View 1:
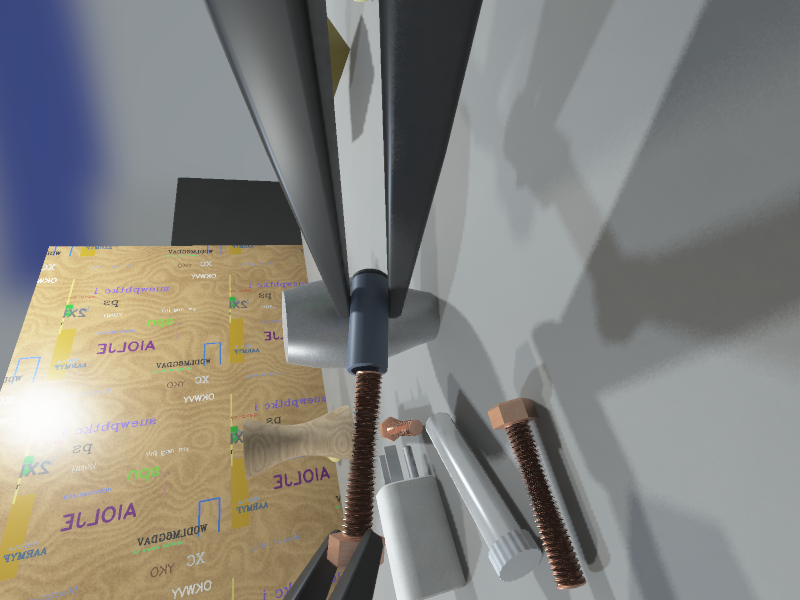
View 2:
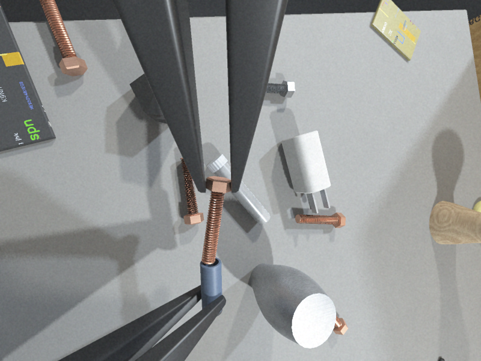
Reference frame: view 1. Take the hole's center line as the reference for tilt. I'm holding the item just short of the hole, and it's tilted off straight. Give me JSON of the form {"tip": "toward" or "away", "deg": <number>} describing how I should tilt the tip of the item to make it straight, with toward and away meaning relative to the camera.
{"tip": "away", "deg": 9.3}
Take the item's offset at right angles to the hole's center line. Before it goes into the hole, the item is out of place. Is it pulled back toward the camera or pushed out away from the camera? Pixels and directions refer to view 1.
Pulled back
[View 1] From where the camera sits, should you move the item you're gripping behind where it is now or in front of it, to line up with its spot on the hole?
Behind
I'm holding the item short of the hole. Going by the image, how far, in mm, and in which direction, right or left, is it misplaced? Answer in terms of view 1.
1 mm, right
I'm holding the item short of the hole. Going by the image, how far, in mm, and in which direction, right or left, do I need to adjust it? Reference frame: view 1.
1 mm, left
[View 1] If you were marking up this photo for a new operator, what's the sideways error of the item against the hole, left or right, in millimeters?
Right, 1 mm
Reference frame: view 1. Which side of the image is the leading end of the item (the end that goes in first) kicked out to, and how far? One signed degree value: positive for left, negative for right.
-2.2°
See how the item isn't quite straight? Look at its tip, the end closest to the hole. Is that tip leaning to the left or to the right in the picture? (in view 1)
Right
